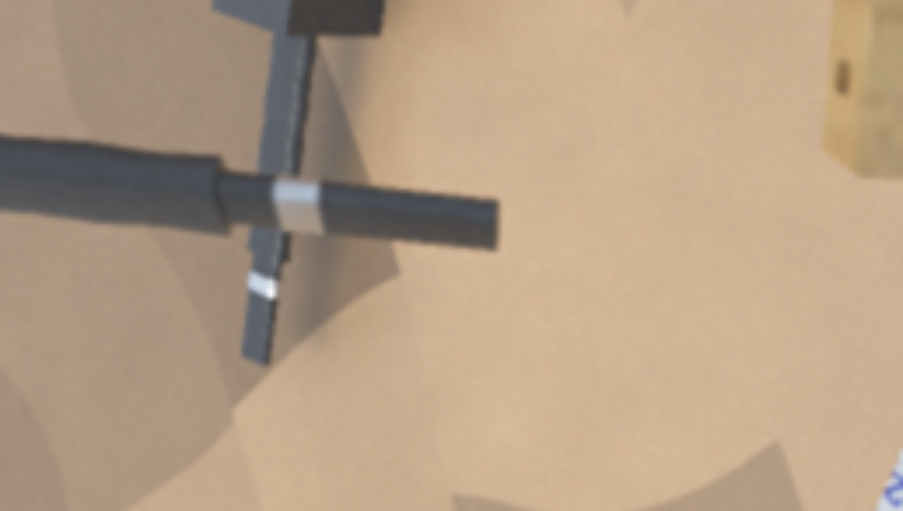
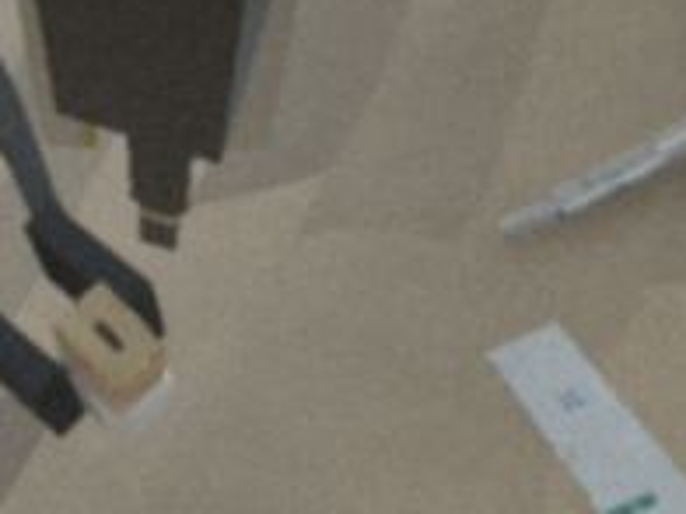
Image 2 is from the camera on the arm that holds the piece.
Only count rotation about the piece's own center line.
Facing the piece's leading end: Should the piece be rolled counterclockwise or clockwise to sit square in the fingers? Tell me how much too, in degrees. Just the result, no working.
17 deg clockwise

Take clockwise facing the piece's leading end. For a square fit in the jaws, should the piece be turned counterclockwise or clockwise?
Clockwise
